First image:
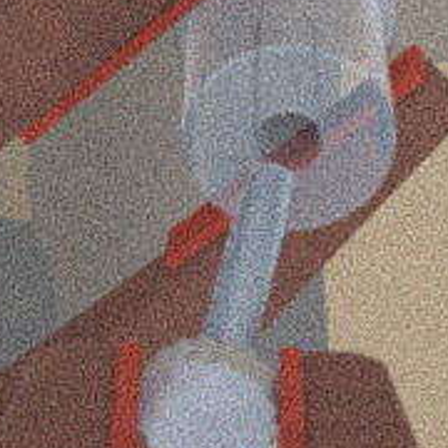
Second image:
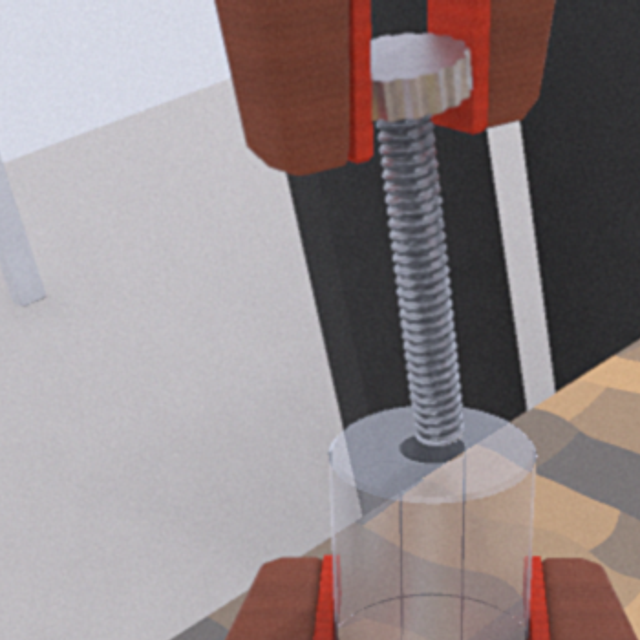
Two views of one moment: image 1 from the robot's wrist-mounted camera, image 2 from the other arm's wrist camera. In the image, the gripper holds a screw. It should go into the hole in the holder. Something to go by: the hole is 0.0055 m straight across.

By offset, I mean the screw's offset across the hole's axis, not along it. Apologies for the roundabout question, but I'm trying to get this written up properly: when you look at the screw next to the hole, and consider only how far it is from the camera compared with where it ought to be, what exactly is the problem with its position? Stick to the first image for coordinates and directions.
It's too far from the camera

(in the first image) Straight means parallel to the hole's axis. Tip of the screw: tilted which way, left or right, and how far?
9° to the right

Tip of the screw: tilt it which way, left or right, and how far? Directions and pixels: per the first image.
9° to the left

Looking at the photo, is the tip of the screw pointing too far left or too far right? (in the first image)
It's pointing too far right.

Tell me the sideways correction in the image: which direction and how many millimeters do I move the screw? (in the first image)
Right, 1.5 mm
